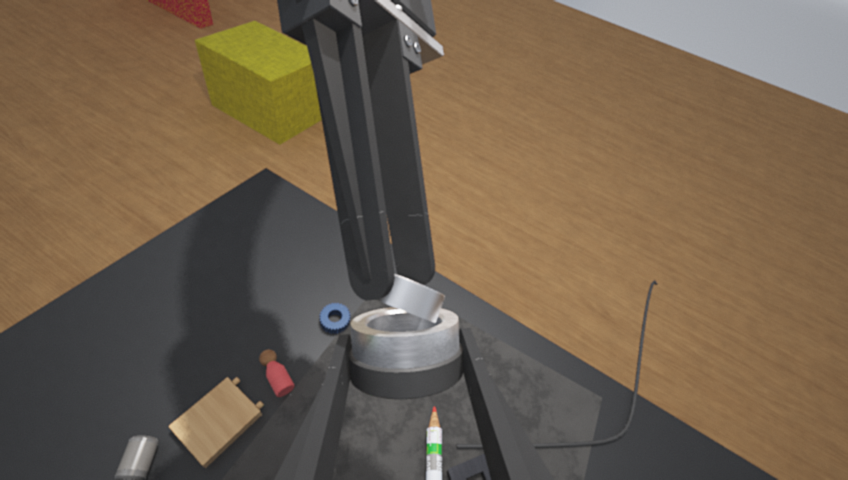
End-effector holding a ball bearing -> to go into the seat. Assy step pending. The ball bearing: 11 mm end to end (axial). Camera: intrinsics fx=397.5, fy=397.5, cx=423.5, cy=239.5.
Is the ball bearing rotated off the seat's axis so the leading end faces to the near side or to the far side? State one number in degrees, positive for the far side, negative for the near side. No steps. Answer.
-13
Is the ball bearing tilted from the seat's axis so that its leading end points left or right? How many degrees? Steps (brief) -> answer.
Leading end at [399, 308]
10 mm back along its center line: [408, 285]
If it were straight, that would be at [398, 283]
The difference has a component of 10.1 px right
At about 2.46 px/mm, that's 10.1 / 2.46 = 4.1 mm
Its back end leans asin(4.1 / 10) = 24° that way, so its leading end points left
Answer: 24 deg left
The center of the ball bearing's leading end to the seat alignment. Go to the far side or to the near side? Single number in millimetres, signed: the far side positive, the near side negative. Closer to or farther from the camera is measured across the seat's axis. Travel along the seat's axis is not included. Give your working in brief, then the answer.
Leading end at [399, 308], seat at [404, 319]
Gap along the axis ≈ 7.4 mm
Pushed straight in, it lands at [399, 325]
Its miss has a component of 6.3 px to the near side
Scale that way ≈ 0.68 px/mm
Offset = 6.3 / 0.68 = 9.3 mm
Answer: 9.3
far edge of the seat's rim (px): [404, 309]
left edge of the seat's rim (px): [367, 321]
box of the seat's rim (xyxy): [367, 309, 442, 331]
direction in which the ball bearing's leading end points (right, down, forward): [-0.36, 0.92, -0.16]
